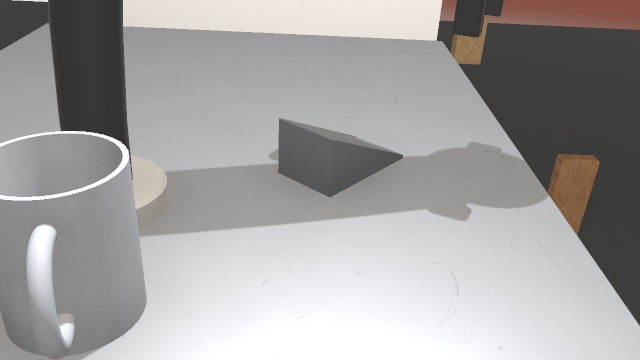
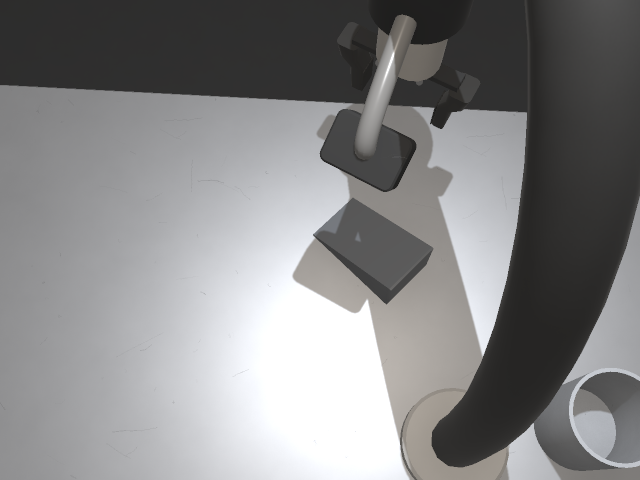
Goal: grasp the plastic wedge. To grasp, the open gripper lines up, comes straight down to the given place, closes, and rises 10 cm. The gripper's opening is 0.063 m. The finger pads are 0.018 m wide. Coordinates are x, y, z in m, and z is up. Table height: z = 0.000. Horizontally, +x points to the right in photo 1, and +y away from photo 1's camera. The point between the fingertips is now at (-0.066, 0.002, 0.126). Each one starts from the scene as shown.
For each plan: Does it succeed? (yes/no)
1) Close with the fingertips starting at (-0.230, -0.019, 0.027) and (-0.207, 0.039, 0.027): no
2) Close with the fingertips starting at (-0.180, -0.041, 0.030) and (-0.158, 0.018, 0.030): no
